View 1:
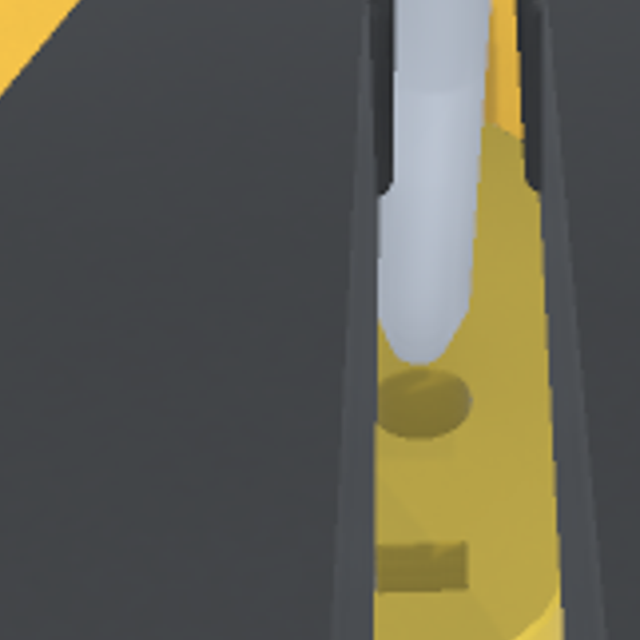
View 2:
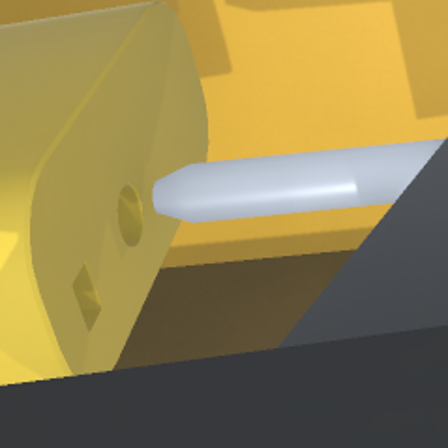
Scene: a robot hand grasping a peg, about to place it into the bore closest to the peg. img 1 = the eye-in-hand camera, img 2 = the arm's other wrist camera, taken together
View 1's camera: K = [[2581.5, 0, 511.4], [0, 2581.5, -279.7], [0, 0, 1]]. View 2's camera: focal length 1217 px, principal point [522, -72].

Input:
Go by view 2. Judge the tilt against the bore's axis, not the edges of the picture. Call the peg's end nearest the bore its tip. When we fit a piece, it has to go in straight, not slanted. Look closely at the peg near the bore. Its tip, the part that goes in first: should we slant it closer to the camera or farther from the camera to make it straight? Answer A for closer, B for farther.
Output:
B

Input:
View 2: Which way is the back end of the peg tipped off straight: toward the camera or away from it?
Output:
The back end is tipped away from the camera.

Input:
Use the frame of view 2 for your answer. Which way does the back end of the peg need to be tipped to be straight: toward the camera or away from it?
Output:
The back end needs to be tipped toward the camera.

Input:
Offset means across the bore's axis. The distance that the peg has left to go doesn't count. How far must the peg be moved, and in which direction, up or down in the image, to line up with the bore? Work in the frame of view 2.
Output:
2 mm down

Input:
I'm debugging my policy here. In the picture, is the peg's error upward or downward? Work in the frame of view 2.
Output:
Upward

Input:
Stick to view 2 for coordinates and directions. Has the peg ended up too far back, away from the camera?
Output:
Yes

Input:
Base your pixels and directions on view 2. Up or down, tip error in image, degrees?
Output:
Up 3°
